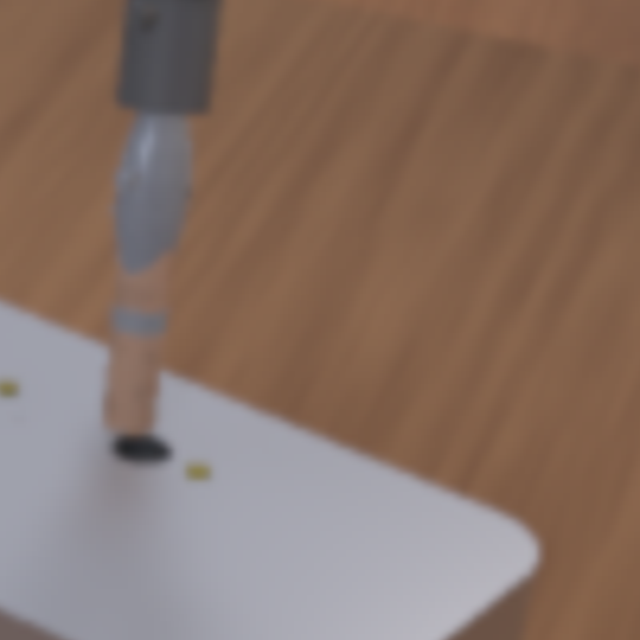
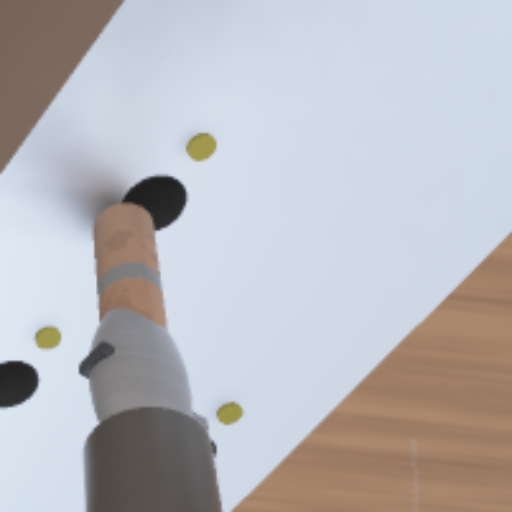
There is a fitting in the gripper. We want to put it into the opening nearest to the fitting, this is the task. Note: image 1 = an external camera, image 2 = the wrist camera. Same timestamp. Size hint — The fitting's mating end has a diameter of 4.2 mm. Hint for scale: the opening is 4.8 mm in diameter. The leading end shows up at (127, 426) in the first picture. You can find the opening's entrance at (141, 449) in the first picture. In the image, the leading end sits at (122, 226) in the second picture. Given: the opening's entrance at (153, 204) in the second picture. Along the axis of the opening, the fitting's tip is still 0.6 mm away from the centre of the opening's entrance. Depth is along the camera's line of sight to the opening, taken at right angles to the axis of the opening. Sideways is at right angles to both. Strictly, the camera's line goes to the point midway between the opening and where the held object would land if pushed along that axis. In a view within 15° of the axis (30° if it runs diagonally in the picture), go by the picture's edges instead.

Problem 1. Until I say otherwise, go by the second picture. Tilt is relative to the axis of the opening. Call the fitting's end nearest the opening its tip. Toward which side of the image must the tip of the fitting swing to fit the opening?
Left
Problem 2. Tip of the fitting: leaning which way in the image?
Right
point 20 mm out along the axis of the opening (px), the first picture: (169, 216)
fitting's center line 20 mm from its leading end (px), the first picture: (155, 175)
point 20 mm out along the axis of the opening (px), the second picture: (253, 368)
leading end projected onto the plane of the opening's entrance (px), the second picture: (120, 222)
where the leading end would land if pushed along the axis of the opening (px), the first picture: (127, 433)
